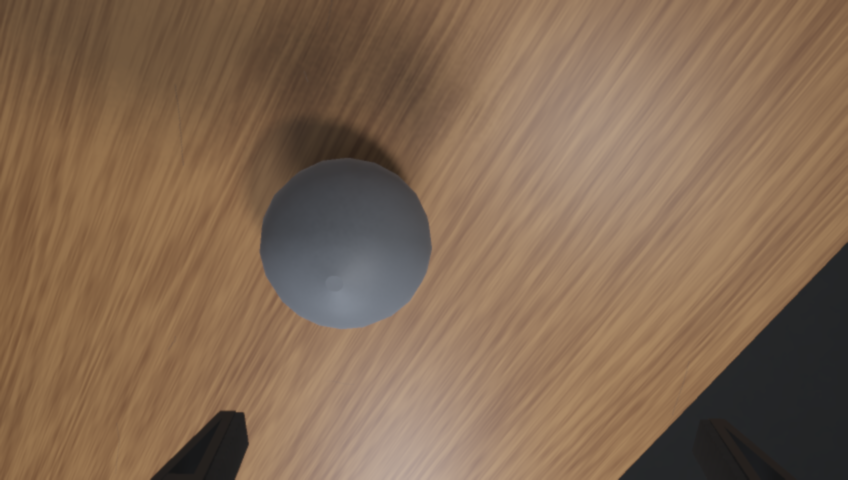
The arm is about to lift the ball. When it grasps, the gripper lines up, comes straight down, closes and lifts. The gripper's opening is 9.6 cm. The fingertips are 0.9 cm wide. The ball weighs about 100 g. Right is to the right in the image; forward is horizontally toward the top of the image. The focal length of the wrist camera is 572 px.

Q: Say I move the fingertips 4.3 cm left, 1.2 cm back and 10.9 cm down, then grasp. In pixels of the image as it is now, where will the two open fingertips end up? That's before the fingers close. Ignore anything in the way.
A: [223, 256] and [463, 260]

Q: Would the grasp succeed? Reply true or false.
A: true

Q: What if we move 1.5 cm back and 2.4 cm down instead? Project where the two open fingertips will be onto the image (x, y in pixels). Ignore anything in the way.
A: [281, 408] and [644, 414]

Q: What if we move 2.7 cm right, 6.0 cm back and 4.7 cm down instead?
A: [391, 468] and [679, 473]
